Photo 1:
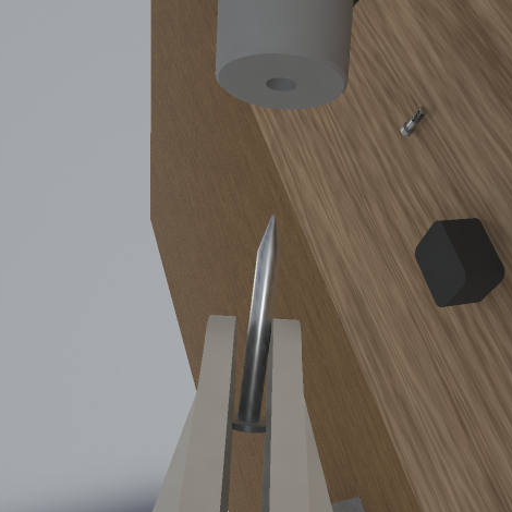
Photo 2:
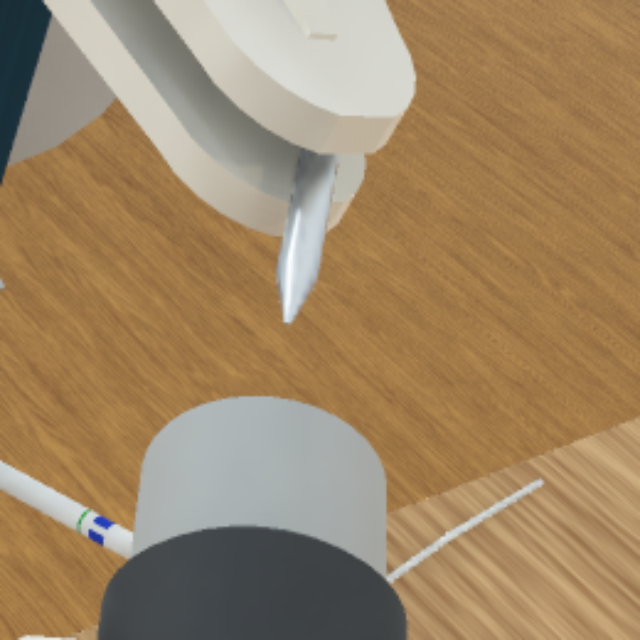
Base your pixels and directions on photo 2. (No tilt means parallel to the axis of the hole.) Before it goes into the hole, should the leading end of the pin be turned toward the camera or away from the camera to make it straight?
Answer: toward
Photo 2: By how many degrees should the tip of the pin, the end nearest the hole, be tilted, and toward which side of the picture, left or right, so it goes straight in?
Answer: 5° to the right
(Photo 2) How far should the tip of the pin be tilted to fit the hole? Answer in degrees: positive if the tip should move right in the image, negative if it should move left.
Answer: +5°
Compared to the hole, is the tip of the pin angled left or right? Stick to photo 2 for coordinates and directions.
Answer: Left.
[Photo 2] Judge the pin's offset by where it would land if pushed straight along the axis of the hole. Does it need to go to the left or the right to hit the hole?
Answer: left
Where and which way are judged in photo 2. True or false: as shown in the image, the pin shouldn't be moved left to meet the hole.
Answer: False
